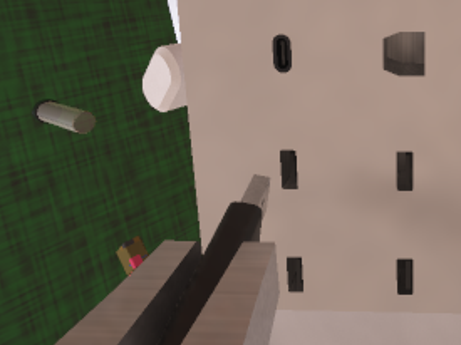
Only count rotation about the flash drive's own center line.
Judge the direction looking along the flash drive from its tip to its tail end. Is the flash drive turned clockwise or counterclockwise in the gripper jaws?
counterclockwise
